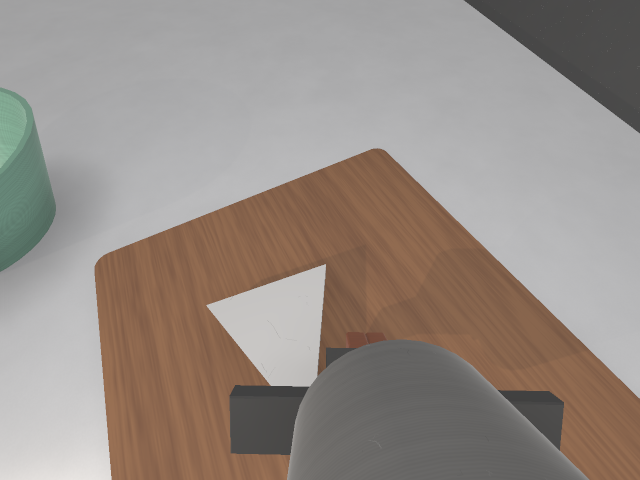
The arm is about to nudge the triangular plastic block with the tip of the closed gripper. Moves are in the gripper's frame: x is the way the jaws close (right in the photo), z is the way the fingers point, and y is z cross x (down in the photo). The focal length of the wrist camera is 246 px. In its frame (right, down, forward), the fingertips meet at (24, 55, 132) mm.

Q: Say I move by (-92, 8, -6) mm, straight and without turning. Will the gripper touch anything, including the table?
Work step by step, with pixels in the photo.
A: Path of the gripper's tip: (364, 342) to (188, 360)
Height above the table: 9 mm to 9 mm
After 15 mm, a finger hits the triangular plastic block at (319, 337).
Answer: Yes.
